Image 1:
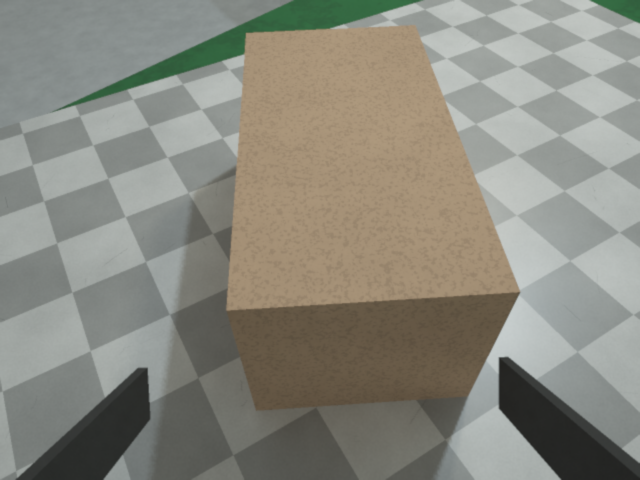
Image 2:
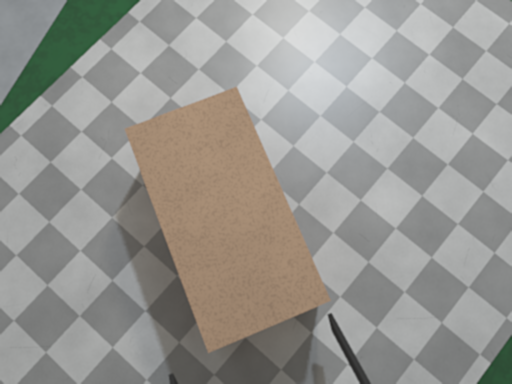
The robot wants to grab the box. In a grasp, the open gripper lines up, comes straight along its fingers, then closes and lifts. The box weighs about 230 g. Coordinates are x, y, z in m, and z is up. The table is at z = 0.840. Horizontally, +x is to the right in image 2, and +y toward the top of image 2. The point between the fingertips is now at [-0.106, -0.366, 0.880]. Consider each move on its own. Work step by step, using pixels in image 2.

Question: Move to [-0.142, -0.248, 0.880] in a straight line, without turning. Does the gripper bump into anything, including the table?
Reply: Path of the gripper's tip: [254, 351] to [204, 181]
Height above the table: 0.040 m to 0.040 m
After 0.007 m, a finger hits the box at [323, 303].
Answer: Yes

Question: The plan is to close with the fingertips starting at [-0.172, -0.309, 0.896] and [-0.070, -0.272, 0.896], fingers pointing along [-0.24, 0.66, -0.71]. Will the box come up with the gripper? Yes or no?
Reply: Open fingertips: [155, 262] and [307, 208]
Their height above the table: 0.056 m
Way in: clear.
The fingers overlap it by 0.028 m from their tips.
Width at the pads: 0.083 m
Once gripped, the pads press on it head-on.
Weight: about 230 g
Center of mass: [226, 221]
The pads can hold that.
Answer: Yes
